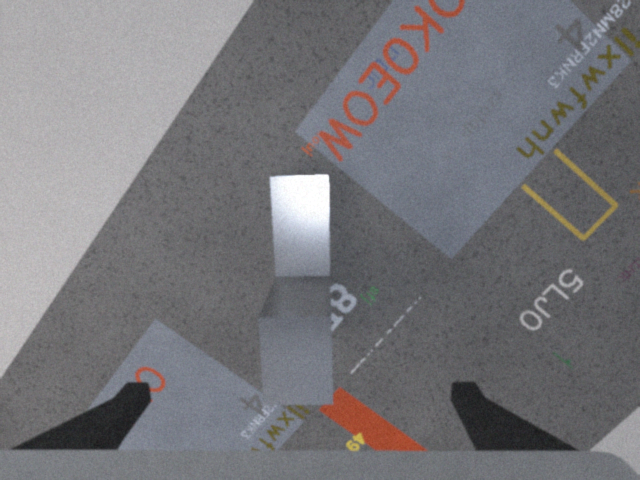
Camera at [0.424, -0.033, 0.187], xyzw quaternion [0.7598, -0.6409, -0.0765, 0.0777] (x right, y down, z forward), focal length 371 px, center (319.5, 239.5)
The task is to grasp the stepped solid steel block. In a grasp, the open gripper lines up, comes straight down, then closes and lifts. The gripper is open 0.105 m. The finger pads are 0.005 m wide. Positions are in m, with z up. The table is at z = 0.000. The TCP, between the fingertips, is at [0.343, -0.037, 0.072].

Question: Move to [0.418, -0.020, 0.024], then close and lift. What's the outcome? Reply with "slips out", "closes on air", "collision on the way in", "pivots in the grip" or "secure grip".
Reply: closes on air
